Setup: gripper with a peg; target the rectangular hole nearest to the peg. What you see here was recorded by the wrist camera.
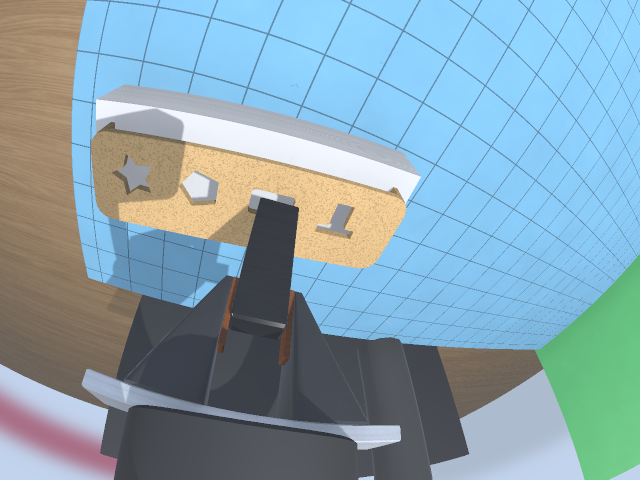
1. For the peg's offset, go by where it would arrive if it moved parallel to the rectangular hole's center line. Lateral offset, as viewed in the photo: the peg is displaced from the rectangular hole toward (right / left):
Right

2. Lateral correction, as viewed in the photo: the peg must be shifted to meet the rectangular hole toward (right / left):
Left

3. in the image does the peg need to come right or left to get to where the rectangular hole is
left

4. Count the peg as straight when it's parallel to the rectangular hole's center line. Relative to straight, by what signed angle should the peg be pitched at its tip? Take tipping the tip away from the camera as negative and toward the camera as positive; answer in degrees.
-4°

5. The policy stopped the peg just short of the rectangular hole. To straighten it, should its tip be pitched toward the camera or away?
Its tip should be pitched away from the camera.

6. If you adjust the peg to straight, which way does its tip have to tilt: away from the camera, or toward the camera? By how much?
Away from the camera, 4 degrees

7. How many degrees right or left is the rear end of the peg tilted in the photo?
5° left.

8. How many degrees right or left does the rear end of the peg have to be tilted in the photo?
5° right.
